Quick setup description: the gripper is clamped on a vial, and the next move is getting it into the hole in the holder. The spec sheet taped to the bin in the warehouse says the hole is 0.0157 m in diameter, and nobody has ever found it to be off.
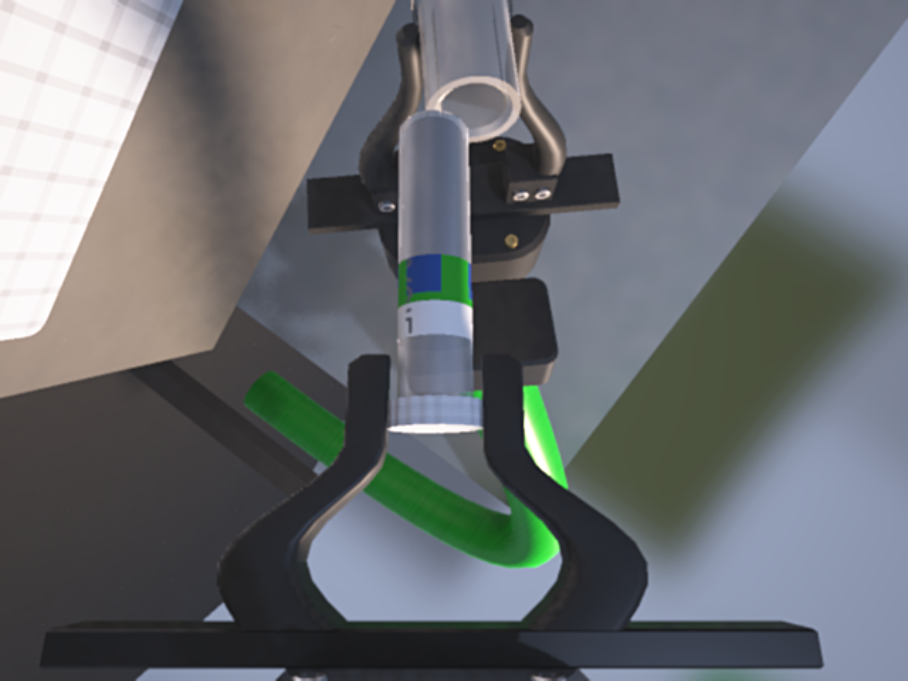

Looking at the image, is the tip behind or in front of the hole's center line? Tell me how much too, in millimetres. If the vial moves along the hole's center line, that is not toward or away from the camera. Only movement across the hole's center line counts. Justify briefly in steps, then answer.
Tip at (433, 128), hole at (473, 111)
Gap along the axis ≈ 8.4 mm
Pushed straight in, it lands at (431, 97)
Its miss has a component of 19.0 px toward the viewer
Scale that way ≈ 3.04 px/mm
Offset = 19.0 / 3.04 = 6.2 mm
Final answer: In front, 6.2 mm
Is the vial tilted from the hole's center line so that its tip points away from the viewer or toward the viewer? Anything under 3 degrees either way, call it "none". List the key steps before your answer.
Tip at (433, 128)
50 mm back along its center line: (435, 351)
If it were straight, that would be at (451, 344)
The difference has a component of 7.4 px away from the viewer
At about 1.6 px/mm, that's 7.4 / 1.6 = 4.6 mm
Its tail end leans asin(4.6 / 50) = 5° that way, so its tip points toward the viewer
Final answer: Toward
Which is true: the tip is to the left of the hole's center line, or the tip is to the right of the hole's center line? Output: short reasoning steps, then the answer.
Tip at (433, 128), hole at (473, 111)
Gap along the axis ≈ 8.4 mm
Pushed straight in, it lands at (431, 97)
Its miss has a component of 40.7 px to the left
Scale that way ≈ 4.38 px/mm
Offset = 40.7 / 4.38 = 9.3 mm
Final answer: Left
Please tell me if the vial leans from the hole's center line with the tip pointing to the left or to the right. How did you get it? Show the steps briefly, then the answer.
Tip at (433, 128)
50 mm back along its center line: (435, 351)
If it were straight, that would be at (451, 344)
The difference has a component of 18.1 px to the left
At about 5.09 px/mm, that's 18.1 / 5.09 = 3.6 mm
Its tail end leans asin(3.6 / 50) = 4° that way, so its tip points to the right
Final answer: Right
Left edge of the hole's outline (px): (440, 115)
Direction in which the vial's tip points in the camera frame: [-0.01, -0.97, 0.23]
